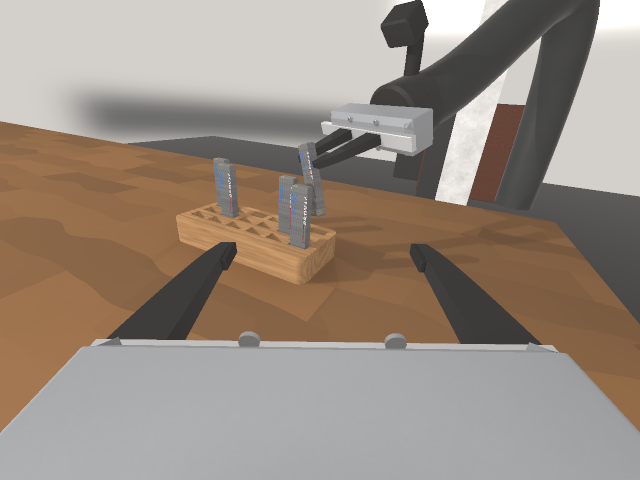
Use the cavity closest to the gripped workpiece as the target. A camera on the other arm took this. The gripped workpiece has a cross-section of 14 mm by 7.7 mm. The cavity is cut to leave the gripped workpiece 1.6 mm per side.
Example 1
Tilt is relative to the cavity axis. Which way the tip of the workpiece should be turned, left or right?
It should be turned to the left.
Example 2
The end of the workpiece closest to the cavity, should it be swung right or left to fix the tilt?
It should be swung left.
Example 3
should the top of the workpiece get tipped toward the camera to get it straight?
yes
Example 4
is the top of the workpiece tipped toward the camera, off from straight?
no
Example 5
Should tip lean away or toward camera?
away
